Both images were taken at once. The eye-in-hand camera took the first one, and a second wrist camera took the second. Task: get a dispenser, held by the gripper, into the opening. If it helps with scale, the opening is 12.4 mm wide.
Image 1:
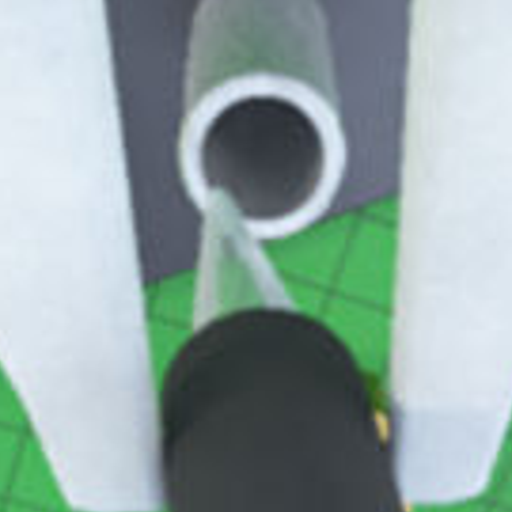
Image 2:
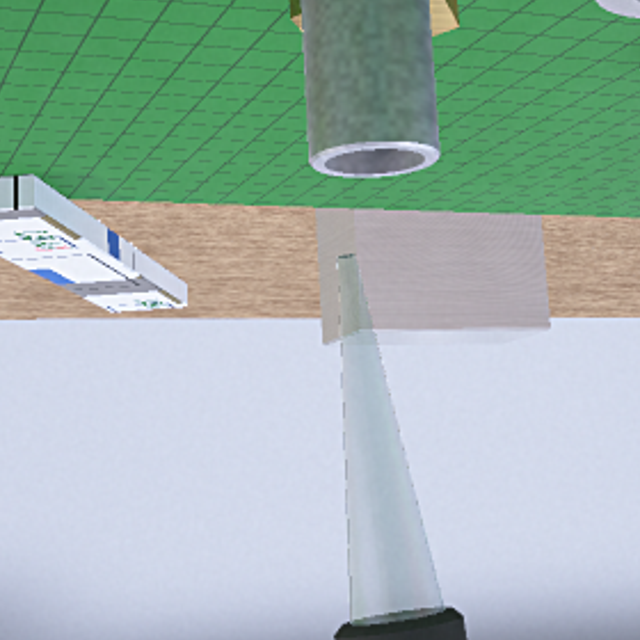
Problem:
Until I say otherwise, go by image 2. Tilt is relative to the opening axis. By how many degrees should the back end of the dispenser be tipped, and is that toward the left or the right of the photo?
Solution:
4.8°, toward the left.
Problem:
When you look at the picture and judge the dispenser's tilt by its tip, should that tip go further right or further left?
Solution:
The tip should go further right.
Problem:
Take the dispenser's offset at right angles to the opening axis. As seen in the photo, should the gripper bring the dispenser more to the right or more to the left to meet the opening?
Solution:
It should bring it more to the right.
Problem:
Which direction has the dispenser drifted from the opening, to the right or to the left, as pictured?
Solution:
It has drifted to the left.
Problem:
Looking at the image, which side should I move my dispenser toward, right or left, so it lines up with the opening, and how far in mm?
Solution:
Right, 4 mm
